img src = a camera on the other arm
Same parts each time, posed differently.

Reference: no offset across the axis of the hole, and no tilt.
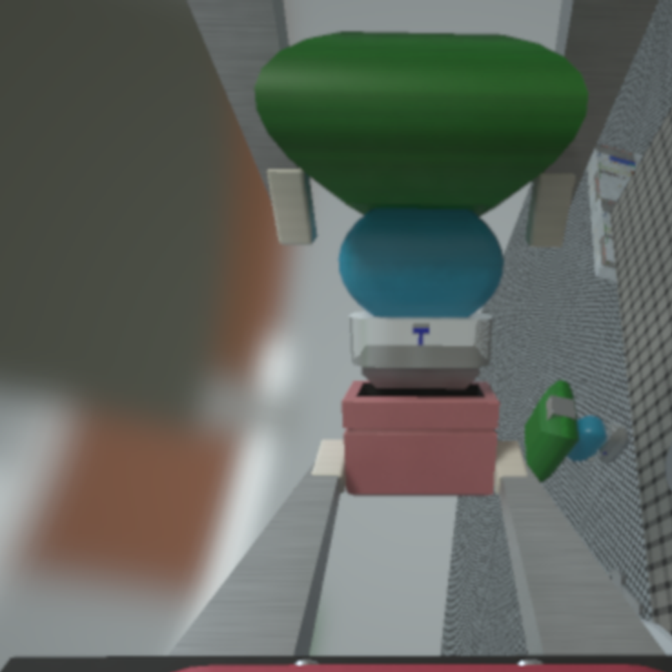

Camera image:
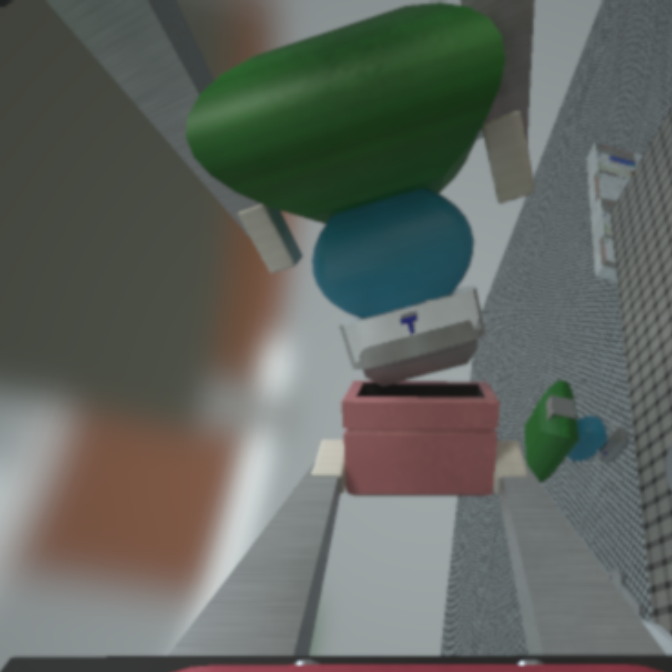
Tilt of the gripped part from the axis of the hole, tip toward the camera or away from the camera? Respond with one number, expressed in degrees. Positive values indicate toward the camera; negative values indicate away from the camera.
-1
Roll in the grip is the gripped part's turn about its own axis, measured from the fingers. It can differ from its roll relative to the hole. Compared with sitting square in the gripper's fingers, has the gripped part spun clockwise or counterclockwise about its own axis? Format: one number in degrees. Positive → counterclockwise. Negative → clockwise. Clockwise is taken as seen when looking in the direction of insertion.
15
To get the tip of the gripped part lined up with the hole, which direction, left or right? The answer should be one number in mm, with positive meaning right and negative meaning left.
-1
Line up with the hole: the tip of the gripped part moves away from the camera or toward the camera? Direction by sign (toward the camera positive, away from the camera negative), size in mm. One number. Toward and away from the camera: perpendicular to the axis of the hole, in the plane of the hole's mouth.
2
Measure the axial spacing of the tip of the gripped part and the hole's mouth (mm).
5 mm

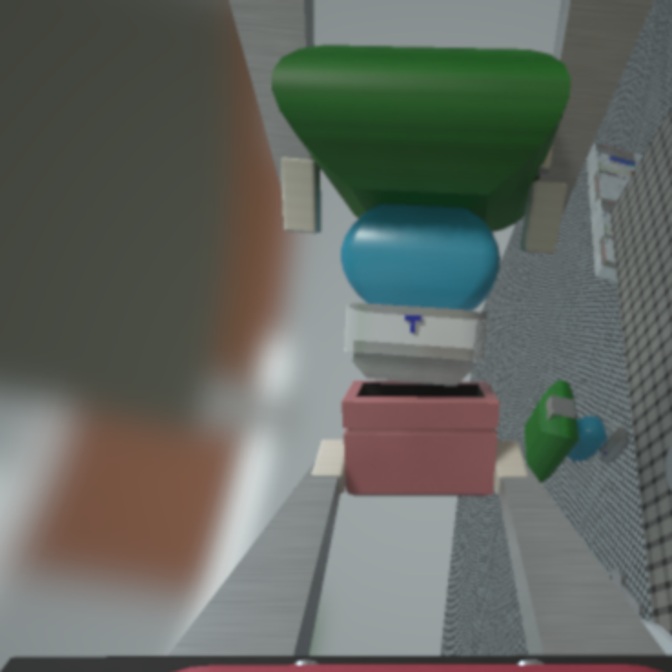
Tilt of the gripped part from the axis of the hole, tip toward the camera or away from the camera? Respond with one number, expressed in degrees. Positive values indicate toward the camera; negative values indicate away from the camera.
13
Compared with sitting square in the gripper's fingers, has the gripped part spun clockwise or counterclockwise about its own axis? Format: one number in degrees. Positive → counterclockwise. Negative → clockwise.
-6
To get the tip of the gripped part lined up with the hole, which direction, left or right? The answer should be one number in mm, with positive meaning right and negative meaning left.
2
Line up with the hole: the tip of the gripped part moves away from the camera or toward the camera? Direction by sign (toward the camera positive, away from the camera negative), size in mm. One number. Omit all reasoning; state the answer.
-2
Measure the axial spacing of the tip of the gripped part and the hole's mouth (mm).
3 mm

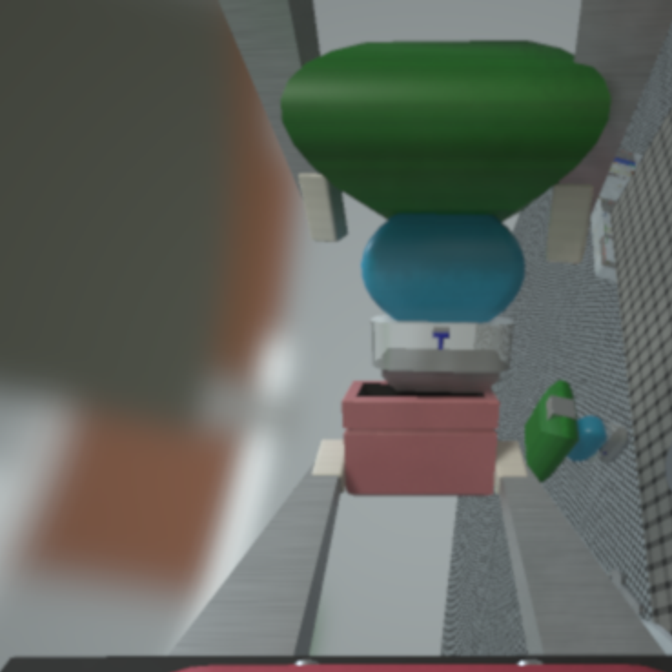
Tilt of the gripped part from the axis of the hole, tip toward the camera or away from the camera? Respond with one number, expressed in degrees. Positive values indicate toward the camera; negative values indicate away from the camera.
0
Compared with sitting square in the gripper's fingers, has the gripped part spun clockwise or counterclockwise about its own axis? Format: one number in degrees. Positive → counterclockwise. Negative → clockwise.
17
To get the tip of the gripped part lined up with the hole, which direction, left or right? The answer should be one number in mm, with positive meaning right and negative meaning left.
-5
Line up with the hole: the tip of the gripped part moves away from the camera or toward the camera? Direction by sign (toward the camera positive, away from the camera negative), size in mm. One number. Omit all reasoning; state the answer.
0
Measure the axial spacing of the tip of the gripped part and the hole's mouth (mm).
1 mm

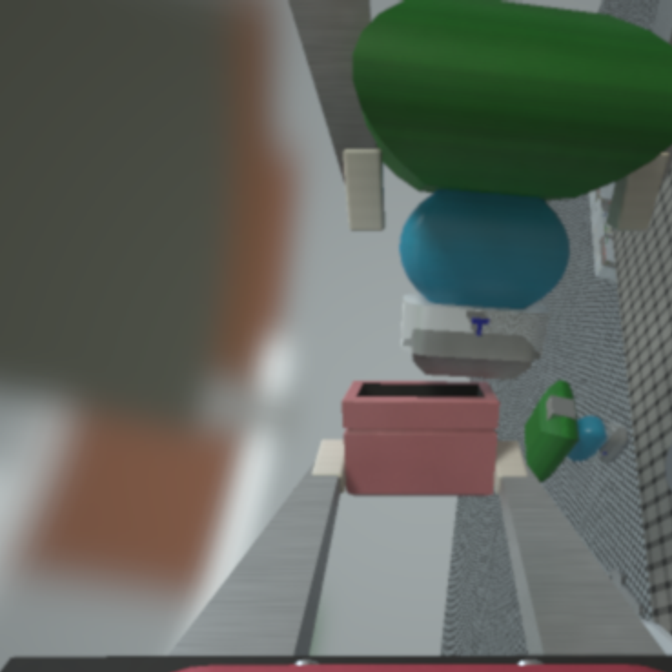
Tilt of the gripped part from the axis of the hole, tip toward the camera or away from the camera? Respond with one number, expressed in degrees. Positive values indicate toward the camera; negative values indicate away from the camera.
-5
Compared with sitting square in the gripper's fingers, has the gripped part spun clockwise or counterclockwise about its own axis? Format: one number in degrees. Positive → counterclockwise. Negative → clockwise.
0
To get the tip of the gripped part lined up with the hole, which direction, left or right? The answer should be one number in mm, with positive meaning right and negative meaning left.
-13
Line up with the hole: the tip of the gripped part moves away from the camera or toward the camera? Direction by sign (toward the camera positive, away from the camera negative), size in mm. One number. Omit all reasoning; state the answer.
0
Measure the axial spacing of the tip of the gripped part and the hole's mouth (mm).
5 mm

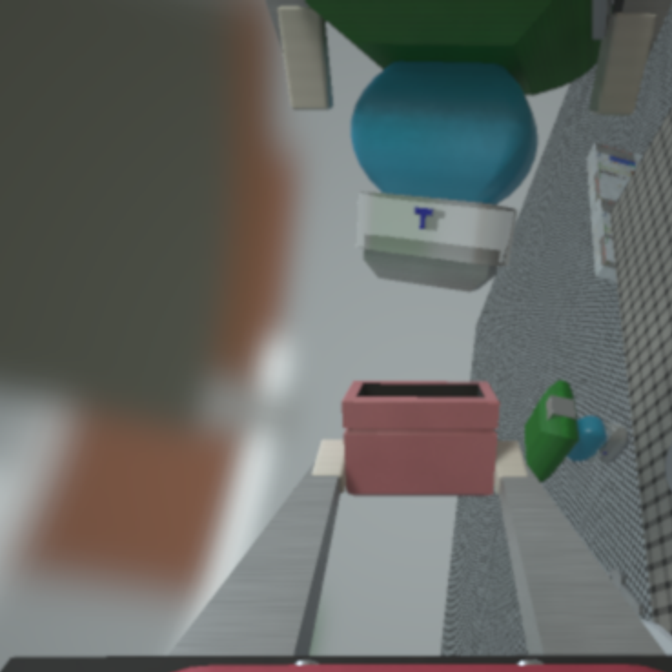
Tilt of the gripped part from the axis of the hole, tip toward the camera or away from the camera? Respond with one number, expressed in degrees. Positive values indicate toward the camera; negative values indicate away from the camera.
-3
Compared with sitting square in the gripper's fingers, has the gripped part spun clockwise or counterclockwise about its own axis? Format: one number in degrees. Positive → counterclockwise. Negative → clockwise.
-19
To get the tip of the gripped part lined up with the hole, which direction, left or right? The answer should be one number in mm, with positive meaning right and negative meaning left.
-2
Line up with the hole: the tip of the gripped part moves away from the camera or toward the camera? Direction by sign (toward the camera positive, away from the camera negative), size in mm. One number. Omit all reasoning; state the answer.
-3
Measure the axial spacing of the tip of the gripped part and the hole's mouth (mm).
28 mm

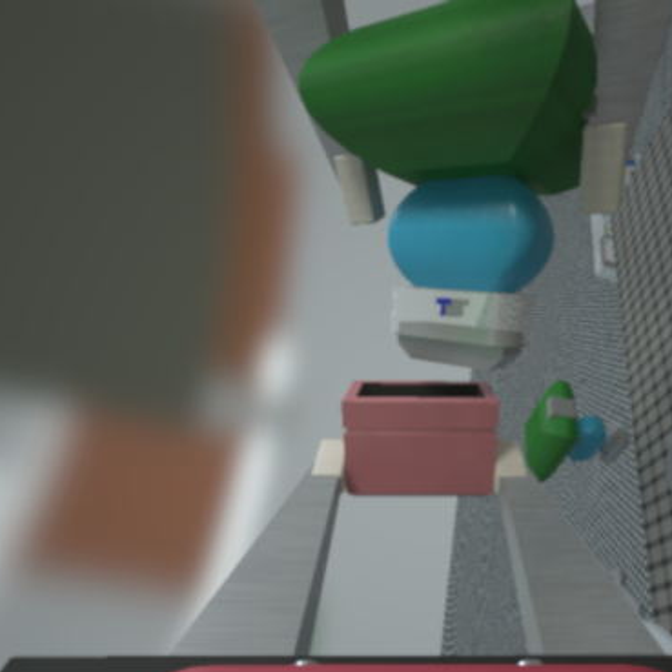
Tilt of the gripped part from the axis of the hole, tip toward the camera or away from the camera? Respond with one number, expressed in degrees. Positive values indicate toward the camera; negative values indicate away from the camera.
4
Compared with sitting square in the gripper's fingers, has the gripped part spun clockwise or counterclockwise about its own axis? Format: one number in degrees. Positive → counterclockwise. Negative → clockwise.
-7
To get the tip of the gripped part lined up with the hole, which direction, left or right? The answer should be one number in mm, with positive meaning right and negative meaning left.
-10
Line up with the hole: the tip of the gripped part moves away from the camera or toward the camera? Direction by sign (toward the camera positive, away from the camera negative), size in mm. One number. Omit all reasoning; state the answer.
-2
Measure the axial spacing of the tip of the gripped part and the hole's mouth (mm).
8 mm
